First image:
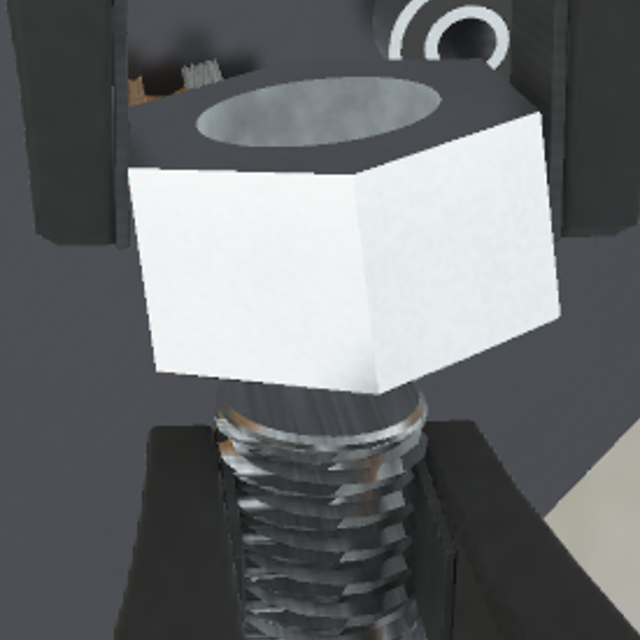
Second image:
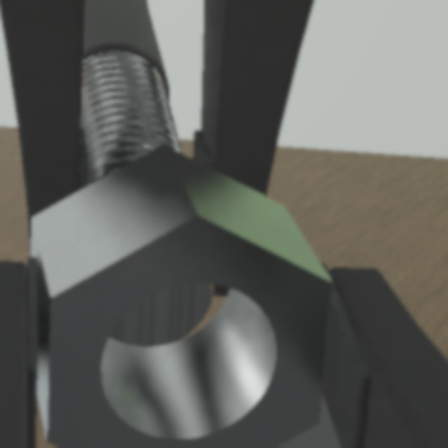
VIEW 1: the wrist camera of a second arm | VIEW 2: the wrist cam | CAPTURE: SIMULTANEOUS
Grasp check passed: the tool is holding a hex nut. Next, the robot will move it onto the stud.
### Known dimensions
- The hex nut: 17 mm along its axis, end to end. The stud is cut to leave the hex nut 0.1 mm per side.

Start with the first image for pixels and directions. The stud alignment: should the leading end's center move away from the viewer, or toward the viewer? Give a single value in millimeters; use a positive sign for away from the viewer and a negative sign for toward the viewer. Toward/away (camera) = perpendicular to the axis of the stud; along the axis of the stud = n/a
+10
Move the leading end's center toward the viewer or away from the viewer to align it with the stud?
Away
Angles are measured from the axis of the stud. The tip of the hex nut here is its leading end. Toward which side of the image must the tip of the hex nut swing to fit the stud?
Left
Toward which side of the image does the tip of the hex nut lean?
Right
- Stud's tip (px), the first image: (320, 390)
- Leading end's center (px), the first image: (340, 302)
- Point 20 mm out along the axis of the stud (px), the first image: (321, 183)
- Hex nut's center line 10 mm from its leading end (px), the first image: (326, 190)
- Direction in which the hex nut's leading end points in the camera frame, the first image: [0.14, 0.98, 0.16]
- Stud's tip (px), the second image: (144, 290)
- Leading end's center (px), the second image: (155, 276)
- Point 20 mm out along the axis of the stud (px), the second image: (159, 384)
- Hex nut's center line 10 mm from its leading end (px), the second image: (174, 324)
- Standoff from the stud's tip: 13 mm
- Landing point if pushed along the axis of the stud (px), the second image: (146, 224)
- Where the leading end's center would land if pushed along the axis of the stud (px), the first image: (339, 442)
